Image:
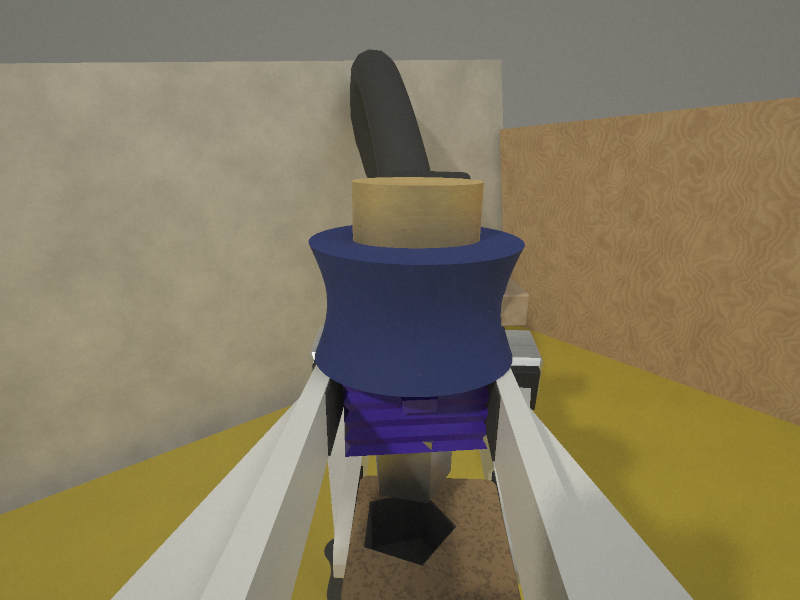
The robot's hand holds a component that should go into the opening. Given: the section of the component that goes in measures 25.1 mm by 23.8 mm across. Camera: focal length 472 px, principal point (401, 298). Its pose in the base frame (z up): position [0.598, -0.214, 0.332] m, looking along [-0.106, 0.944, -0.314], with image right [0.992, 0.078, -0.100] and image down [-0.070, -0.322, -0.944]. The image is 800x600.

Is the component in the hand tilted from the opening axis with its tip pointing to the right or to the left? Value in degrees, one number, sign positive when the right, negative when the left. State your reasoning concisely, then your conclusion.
Tip at (410, 476)
50 mm back along its center line: (414, 334)
If it were straight, that would be at (413, 334)
The difference has a component of 0.6 px to the right
At about 3.49 px/mm, that's 0.6 / 3.49 = 0.2 mm
Its tail end leans asin(0.2 / 50) = 0° that way
Answer: 0
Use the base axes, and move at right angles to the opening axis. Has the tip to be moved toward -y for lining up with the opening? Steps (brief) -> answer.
Move to the right ≈ -0.7 mm, along [0.99, 0.05, -0.11]
Move further from the camera ≈ -12.3 mm, along [-0.05, 1.00, 0.02]
y: -0.7 × 0.05 + -12.3 × 1.0 = -12.3 mm
Answer: yes
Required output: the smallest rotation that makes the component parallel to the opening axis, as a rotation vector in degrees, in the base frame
[0, 0, 0]
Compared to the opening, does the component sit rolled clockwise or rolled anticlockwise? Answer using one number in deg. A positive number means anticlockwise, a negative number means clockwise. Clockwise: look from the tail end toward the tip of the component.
8
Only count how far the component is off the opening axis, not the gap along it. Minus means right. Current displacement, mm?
-0.7 mm
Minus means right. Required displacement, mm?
0.7 mm
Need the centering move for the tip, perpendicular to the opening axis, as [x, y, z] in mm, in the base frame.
[-0.2, -12.4, -0.1]
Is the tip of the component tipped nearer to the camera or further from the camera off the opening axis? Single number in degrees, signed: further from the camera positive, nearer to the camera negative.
0
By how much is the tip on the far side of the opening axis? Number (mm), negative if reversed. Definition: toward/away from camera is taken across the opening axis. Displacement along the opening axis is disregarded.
12.3
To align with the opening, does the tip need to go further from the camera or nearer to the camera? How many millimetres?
nearer, 12.3 mm
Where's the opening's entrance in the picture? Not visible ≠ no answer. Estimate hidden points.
(406, 524)
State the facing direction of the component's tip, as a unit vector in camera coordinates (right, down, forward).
[-0.02, 0.94, 0.34]
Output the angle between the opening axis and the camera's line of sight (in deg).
45°
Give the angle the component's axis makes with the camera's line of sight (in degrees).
49°
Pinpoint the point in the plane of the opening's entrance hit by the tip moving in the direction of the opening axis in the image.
(409, 495)
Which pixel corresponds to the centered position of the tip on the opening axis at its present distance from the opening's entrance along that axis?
(407, 504)
